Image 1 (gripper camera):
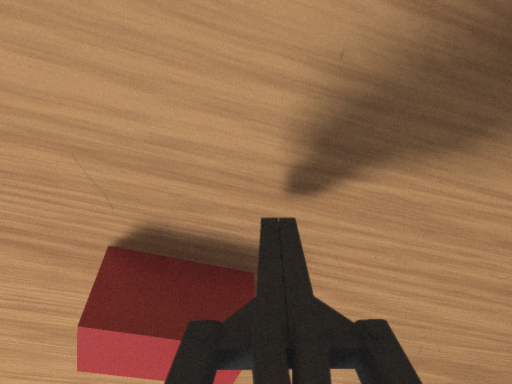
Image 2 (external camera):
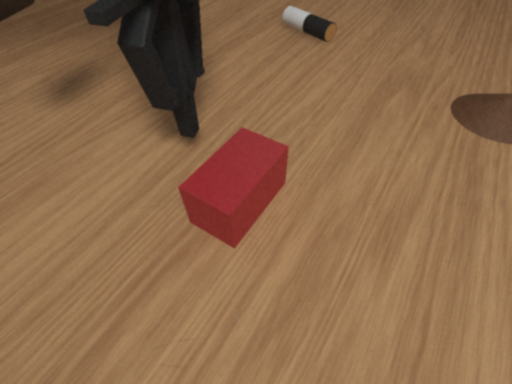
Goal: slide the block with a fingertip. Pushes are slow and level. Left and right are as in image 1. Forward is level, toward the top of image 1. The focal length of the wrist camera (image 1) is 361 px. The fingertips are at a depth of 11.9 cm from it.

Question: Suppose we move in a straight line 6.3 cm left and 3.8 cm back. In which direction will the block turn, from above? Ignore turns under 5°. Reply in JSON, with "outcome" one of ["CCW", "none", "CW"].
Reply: {"outcome": "CCW"}

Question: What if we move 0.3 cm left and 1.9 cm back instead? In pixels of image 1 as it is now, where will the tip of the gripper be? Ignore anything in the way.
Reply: [266, 266]
